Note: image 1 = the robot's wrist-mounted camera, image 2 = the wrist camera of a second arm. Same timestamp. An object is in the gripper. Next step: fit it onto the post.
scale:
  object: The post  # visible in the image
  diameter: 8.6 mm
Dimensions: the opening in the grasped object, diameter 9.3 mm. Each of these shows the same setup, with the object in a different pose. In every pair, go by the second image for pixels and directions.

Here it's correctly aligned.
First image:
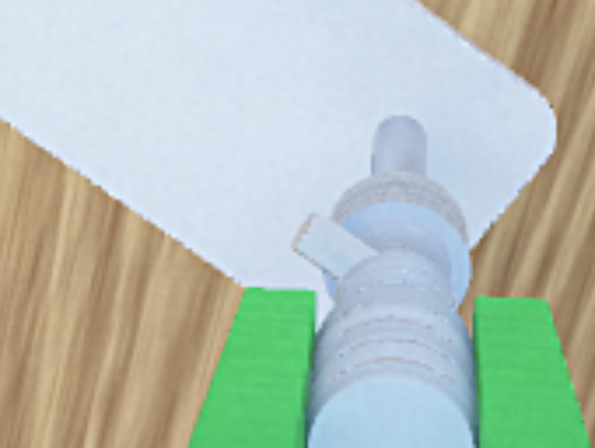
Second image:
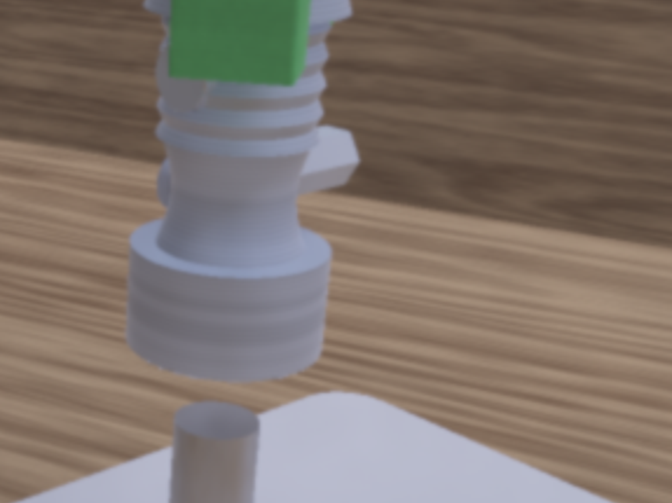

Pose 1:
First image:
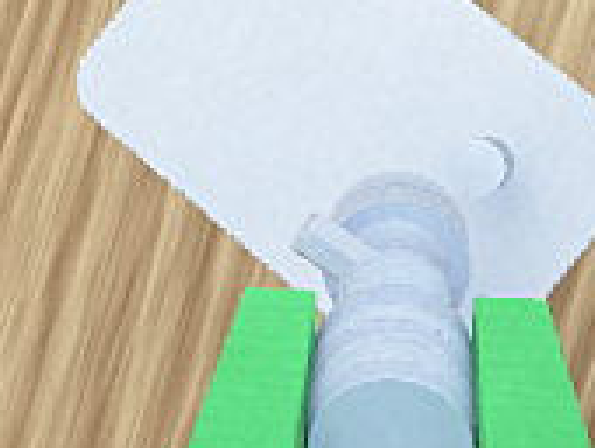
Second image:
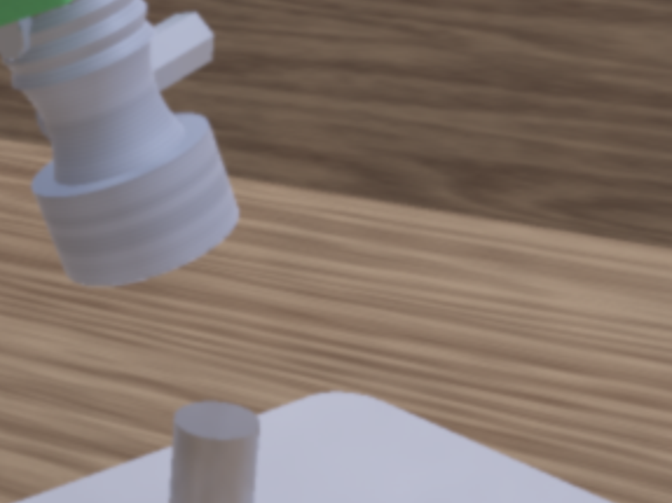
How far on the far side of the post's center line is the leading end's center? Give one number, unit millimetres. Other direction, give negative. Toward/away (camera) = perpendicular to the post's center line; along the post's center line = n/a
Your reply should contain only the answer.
10.4
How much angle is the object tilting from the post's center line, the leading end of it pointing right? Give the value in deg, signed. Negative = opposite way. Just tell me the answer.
22
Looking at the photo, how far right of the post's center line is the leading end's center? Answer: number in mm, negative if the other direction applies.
-7.7
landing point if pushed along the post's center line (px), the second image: [145, 372]
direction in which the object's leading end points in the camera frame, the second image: [0.36, 0.86, 0.35]

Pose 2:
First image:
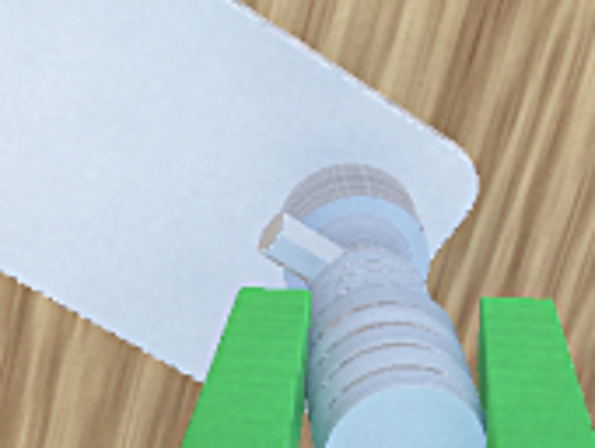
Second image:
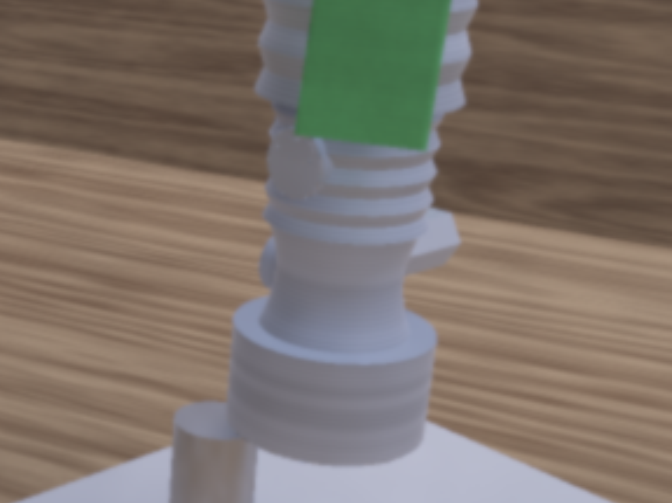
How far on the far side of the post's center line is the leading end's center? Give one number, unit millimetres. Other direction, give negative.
-0.9
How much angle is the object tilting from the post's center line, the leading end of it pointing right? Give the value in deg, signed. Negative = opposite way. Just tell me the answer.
0
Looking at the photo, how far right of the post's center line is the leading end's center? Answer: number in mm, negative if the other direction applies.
10.4
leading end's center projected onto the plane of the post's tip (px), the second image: [322, 434]
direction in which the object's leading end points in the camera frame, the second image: [-0.02, 0.94, 0.35]

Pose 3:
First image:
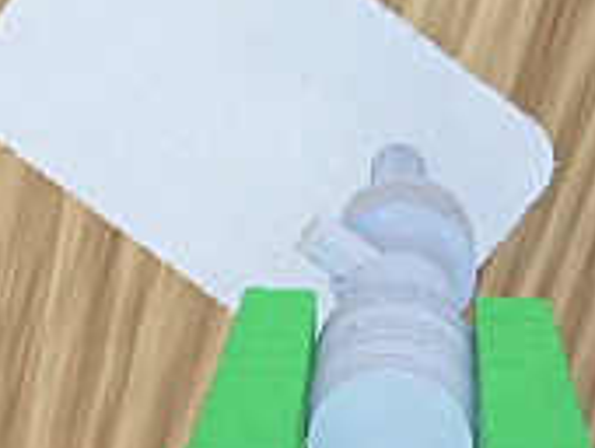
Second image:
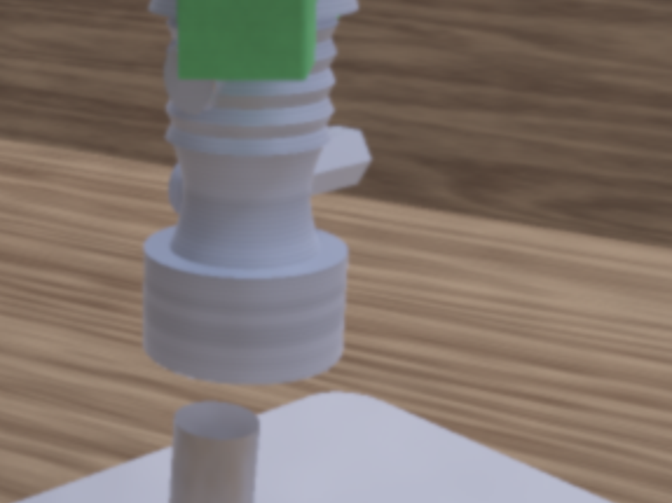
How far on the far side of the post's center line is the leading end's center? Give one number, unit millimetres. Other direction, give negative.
-1.4
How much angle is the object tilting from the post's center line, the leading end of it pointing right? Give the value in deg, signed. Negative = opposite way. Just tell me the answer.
2
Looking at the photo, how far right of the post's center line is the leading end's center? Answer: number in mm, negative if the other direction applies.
1.9
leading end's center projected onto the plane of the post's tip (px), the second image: [235, 427]
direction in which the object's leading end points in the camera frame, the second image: [0.03, 0.94, 0.33]

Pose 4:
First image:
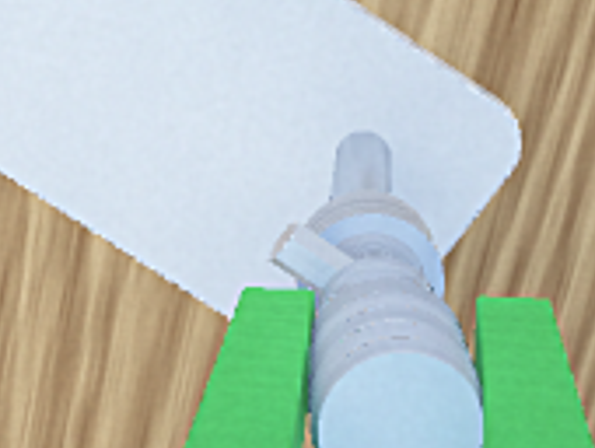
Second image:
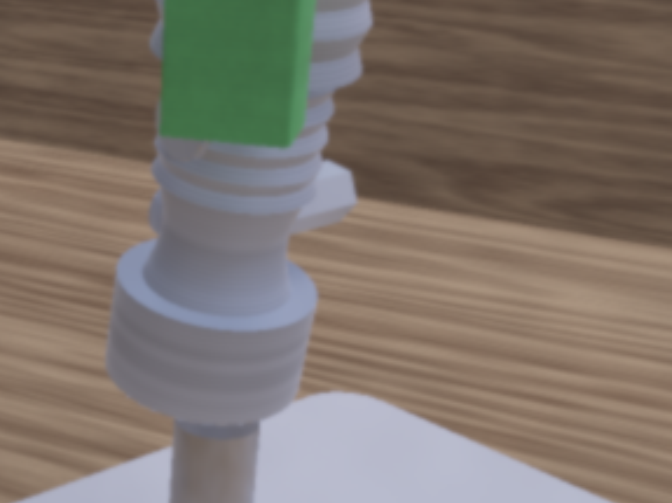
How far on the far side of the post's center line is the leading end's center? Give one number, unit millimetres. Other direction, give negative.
-1.1
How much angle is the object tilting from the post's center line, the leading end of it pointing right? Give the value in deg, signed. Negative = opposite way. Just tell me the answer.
-5
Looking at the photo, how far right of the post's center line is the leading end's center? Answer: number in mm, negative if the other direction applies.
-1.9
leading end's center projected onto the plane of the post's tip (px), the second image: [197, 423]
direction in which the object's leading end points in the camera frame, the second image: [-0.08, 0.87, 0.48]

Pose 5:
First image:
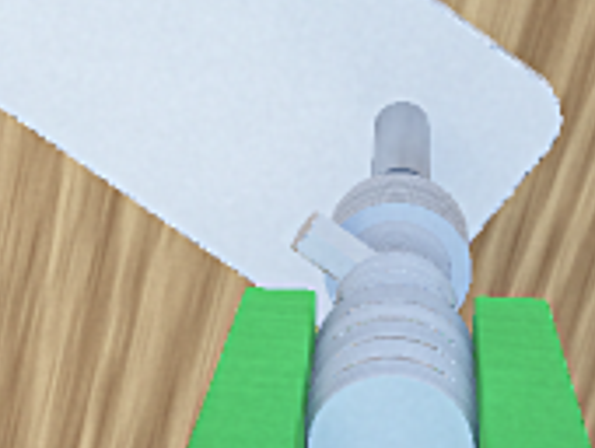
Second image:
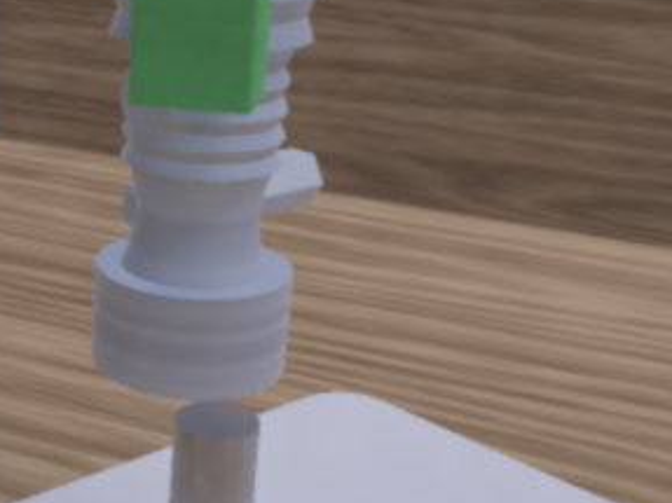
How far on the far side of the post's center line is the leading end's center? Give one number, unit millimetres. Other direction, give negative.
0.7
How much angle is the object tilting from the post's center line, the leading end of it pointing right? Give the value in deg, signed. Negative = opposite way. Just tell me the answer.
-1
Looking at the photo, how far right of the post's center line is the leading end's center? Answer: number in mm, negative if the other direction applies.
-3.4
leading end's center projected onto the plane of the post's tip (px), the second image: [183, 414]
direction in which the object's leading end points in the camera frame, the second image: [-0.02, 0.93, 0.36]
